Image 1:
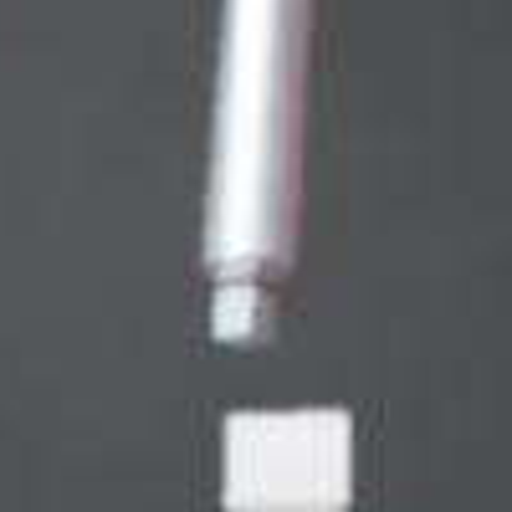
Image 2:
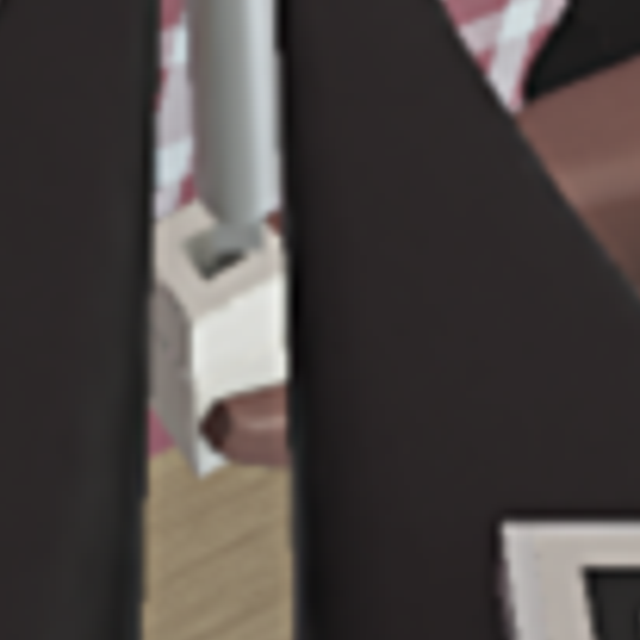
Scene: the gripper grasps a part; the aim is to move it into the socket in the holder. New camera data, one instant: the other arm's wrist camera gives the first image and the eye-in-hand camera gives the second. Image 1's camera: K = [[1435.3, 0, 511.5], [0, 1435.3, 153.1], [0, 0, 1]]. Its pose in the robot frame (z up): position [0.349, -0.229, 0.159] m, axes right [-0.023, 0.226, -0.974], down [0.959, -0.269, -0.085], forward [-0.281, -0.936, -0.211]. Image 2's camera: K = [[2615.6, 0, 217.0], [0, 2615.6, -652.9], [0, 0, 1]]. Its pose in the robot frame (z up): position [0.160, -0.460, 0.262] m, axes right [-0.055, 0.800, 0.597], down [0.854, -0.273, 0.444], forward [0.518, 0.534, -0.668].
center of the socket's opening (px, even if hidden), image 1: [289, 424]
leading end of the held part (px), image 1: [243, 340]
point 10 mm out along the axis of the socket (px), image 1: [291, 319]
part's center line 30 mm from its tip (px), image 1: [263, 52]
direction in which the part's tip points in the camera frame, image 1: [0.00, 0.92, -0.38]
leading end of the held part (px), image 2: [238, 232]
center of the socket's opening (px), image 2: [213, 250]
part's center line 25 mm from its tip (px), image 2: [229, 23]
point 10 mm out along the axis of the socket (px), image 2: [211, 177]
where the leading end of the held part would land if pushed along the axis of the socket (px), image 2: [239, 290]
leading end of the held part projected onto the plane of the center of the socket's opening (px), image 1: [240, 425]

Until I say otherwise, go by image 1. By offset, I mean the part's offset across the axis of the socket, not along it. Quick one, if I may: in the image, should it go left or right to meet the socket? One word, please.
right

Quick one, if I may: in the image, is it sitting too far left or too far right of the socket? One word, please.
left

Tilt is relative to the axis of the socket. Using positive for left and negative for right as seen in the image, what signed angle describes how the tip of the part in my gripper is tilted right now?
2°

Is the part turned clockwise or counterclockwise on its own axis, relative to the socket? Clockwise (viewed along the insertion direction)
clockwise

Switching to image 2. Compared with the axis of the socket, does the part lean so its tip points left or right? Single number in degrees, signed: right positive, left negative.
1

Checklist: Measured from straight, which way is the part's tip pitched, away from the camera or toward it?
The tip is pitched 2° toward the camera.

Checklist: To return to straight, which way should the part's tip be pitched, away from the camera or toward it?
The tip should be pitched 2° away from the camera.
